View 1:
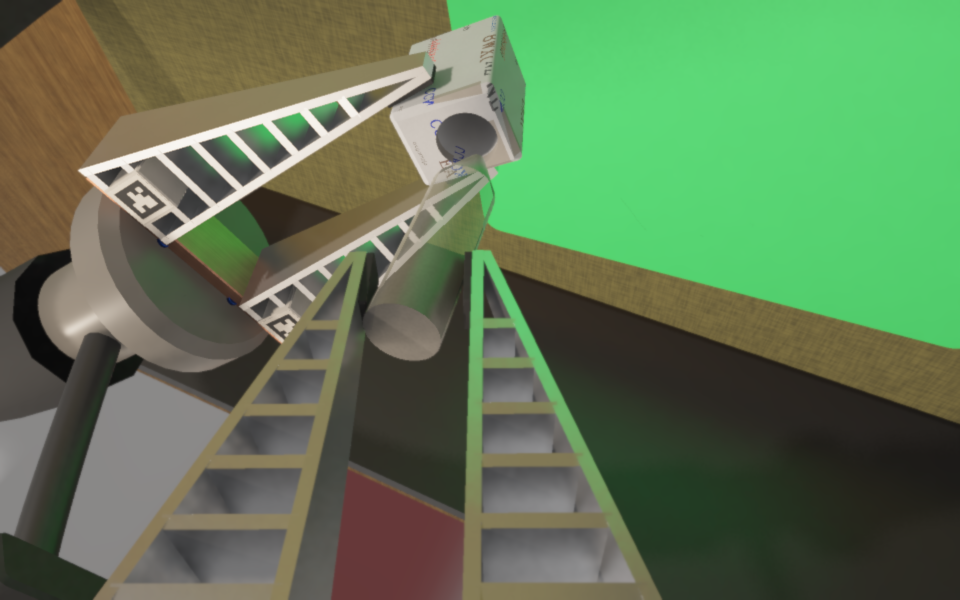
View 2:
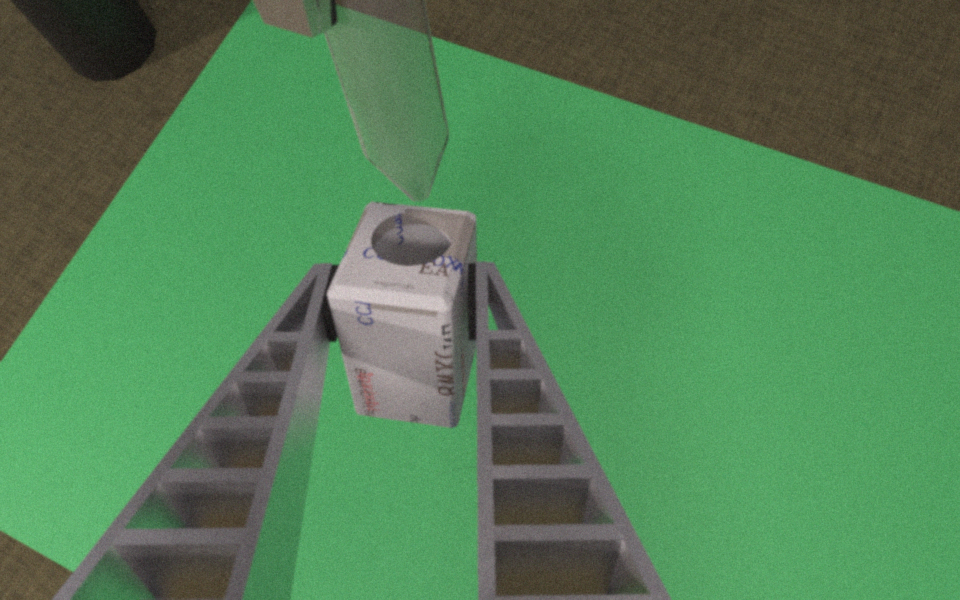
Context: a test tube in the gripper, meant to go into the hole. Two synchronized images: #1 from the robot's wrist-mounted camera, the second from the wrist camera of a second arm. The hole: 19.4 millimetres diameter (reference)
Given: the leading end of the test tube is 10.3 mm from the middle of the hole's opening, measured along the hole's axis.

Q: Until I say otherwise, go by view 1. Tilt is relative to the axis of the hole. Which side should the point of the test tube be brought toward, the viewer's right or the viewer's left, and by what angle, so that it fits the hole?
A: The viewer's left, 10°
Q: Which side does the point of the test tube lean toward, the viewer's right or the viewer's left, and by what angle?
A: The viewer's right, 10°
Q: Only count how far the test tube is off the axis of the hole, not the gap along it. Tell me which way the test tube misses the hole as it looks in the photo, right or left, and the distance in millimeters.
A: Right, 4.1 millimeters
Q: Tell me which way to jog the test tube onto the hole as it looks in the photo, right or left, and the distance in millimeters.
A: Left, 4.1 millimeters
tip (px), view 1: [477, 160]
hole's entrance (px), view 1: [466, 140]
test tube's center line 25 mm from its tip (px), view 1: [455, 210]
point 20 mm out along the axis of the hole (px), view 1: [460, 178]
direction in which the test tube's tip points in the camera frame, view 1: [0.24, -0.68, 0.69]
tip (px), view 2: [419, 194]
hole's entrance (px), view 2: [411, 237]
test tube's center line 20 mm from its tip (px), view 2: [402, 126]
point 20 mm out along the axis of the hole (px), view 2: [404, 168]
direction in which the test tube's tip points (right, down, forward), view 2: [0.11, 0.58, 0.81]
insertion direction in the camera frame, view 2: [0.01, 0.69, 0.73]
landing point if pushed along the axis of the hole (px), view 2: [422, 228]
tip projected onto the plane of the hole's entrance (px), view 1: [479, 141]
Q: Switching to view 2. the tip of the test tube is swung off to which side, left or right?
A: right
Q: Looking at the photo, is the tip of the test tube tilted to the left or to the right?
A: To the right.
